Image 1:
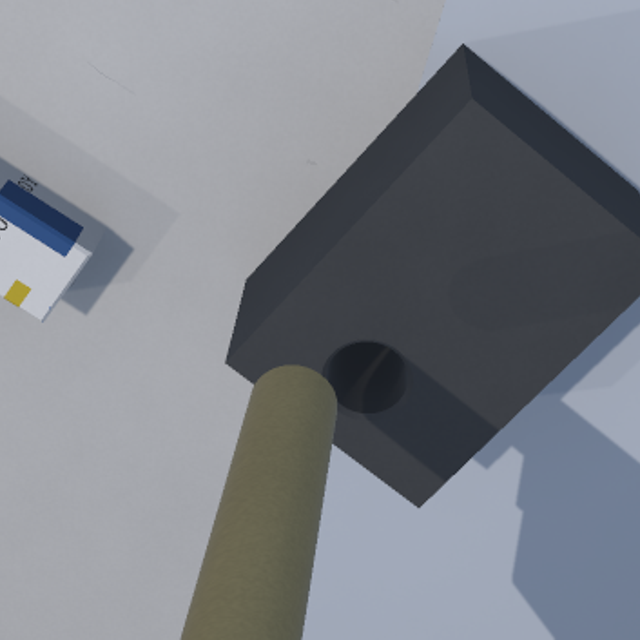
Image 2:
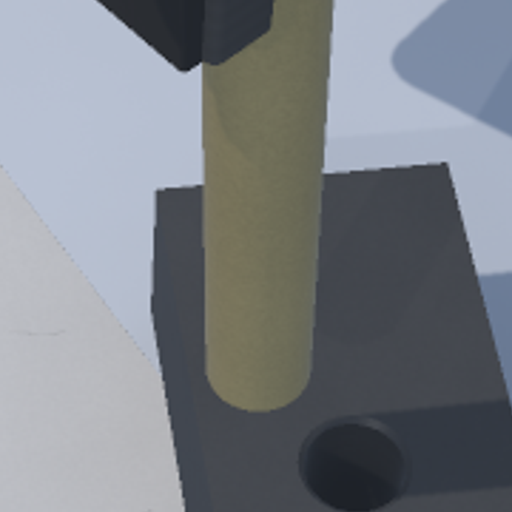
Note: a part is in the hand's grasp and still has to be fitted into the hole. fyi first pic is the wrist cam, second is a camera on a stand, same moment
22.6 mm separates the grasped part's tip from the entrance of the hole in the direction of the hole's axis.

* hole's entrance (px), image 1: (367, 380)
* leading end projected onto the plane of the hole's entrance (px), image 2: (246, 467)
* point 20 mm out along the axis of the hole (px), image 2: (373, 380)
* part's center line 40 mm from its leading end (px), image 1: (253, 584)
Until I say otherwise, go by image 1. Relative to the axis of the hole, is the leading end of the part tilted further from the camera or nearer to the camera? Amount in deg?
further, 2°
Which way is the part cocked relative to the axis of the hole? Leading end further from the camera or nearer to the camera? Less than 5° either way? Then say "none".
none
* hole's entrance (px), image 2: (355, 464)
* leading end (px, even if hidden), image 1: (294, 401)
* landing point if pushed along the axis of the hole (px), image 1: (305, 323)
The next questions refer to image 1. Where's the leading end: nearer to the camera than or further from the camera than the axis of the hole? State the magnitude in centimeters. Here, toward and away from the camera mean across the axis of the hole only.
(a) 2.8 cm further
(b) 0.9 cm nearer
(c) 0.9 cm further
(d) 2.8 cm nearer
b
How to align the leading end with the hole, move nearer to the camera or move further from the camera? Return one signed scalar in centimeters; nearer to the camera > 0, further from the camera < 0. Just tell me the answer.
-0.9
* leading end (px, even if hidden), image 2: (258, 370)
